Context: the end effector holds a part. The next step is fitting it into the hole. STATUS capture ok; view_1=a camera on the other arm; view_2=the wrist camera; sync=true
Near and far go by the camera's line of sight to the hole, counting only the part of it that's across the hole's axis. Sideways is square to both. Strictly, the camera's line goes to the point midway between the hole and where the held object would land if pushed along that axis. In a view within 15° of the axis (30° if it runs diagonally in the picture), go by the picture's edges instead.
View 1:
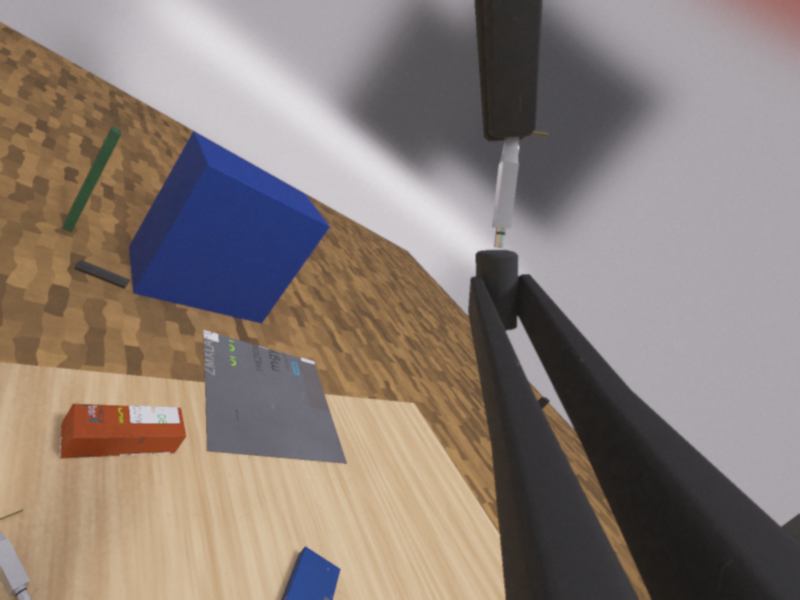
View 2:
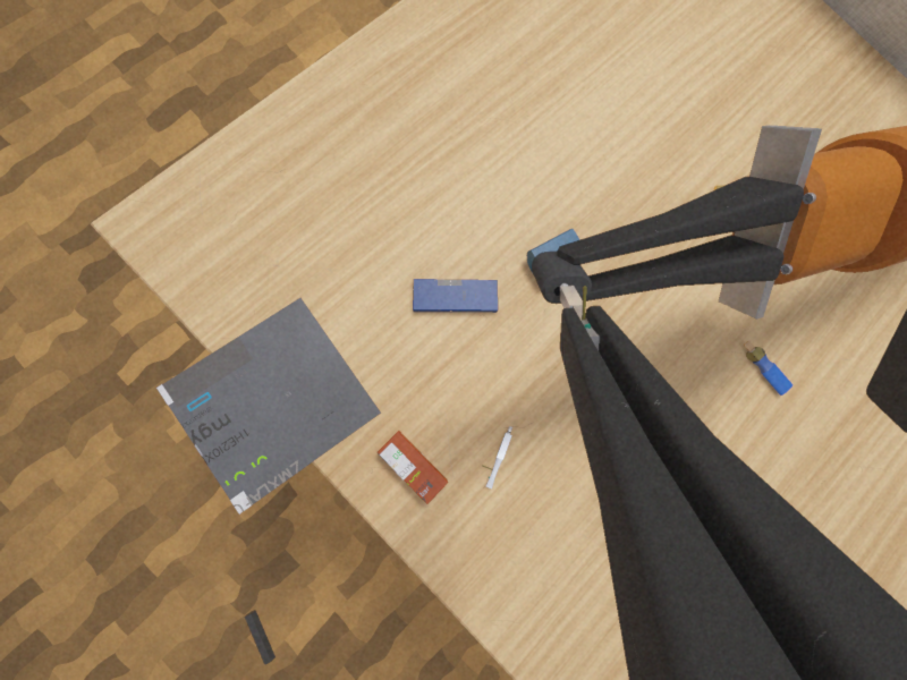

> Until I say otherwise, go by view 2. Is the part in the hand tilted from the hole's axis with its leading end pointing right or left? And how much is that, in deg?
Right, 1°
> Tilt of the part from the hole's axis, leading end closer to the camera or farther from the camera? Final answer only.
Farther
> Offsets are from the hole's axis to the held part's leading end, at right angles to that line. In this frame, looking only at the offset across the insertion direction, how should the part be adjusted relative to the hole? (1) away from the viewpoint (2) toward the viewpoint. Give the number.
1
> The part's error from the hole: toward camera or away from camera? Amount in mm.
Toward camera, 0.7 mm.
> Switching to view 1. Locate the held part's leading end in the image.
(498, 247)
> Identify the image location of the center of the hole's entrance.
(492, 250)
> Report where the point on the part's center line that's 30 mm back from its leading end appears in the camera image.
(509, 160)
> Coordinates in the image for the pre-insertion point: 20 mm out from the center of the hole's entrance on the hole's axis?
(492, 193)
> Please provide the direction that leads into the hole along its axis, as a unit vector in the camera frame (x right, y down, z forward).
[0.04, 0.98, 0.20]
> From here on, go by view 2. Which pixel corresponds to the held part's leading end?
(564, 287)
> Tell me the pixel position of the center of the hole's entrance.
(558, 291)
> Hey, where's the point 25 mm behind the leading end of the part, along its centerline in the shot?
(575, 309)
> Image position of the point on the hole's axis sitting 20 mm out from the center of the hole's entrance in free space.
(570, 315)
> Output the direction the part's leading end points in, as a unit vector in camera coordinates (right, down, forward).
[0.06, -0.39, 0.92]
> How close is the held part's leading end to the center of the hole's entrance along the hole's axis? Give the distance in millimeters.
1.1 mm
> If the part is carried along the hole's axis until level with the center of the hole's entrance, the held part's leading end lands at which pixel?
(563, 286)
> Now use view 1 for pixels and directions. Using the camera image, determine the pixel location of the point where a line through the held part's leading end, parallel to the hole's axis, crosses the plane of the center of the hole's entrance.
(498, 250)
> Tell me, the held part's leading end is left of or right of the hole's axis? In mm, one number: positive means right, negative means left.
2.2
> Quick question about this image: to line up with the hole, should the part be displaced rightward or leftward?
It should be displaced leftward.
